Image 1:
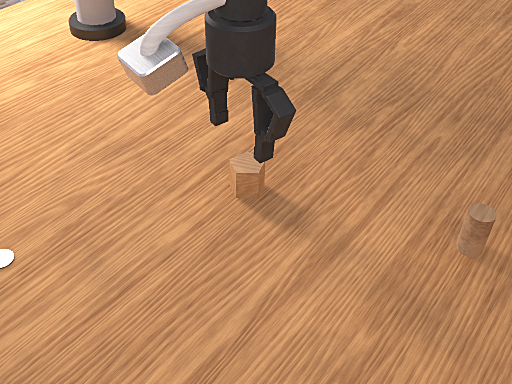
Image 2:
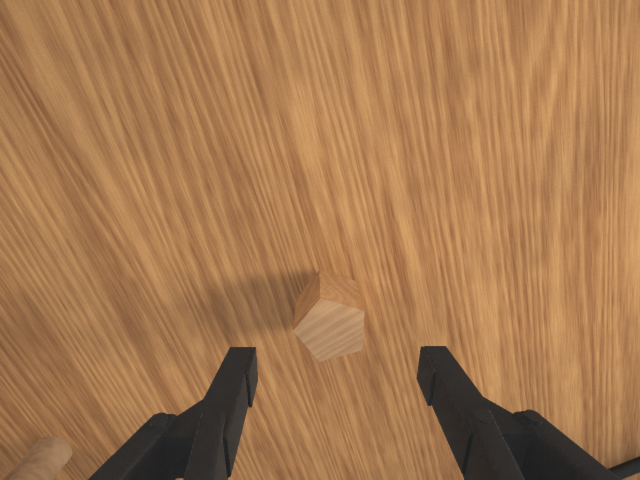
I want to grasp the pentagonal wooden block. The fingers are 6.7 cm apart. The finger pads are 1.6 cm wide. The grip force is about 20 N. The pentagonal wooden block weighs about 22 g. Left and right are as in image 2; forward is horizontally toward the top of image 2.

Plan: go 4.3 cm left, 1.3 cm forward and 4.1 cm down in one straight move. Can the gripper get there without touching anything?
No.
